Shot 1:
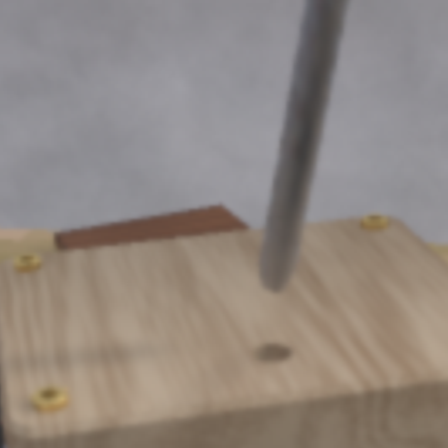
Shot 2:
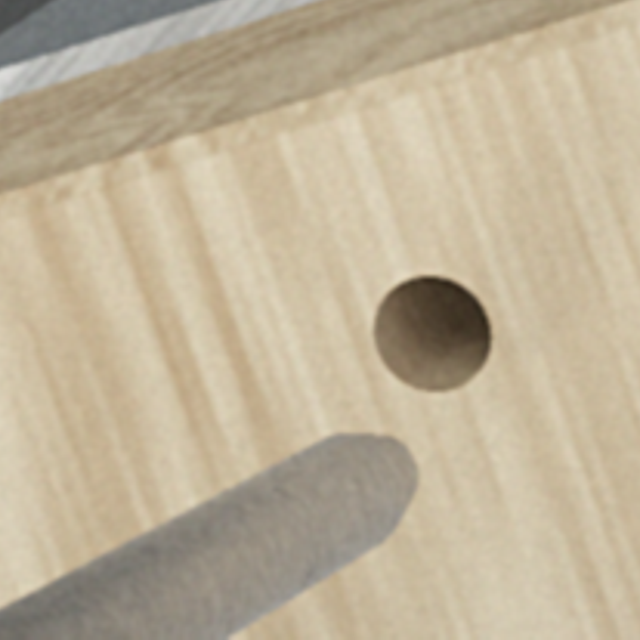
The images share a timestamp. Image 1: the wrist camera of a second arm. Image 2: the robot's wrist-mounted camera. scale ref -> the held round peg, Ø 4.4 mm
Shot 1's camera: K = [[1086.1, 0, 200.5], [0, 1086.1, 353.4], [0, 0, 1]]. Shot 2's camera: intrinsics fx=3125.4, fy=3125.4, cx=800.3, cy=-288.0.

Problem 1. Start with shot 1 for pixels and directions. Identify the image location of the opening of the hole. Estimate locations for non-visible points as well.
(272, 353)
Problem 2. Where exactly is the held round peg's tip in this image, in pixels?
(273, 285)
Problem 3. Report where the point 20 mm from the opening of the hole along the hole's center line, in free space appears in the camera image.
(269, 192)
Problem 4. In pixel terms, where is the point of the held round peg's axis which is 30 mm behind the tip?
(319, 38)
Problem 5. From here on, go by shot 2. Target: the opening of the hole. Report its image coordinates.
(432, 334)
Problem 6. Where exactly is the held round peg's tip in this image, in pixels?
(382, 474)
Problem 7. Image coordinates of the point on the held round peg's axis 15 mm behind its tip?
(185, 586)
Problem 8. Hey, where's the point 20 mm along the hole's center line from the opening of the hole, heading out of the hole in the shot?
(286, 533)
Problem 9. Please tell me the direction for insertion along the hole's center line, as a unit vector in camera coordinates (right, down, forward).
[0.13, -0.14, 0.98]
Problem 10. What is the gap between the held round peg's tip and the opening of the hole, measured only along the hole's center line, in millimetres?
7.6 mm
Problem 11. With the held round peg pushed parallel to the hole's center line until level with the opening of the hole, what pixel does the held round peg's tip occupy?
(431, 402)
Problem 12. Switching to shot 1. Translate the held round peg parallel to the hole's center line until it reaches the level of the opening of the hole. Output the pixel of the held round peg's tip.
(274, 342)
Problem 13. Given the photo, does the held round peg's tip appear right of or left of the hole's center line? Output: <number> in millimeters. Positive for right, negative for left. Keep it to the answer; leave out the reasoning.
0.3
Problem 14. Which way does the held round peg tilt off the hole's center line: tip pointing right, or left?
Left
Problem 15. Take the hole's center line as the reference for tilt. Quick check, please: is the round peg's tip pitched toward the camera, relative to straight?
No
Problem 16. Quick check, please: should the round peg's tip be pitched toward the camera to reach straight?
Yes
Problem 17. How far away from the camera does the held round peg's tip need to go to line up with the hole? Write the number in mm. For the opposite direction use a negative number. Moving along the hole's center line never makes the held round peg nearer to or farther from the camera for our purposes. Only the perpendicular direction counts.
-2.8
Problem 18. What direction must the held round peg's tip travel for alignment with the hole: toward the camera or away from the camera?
Toward
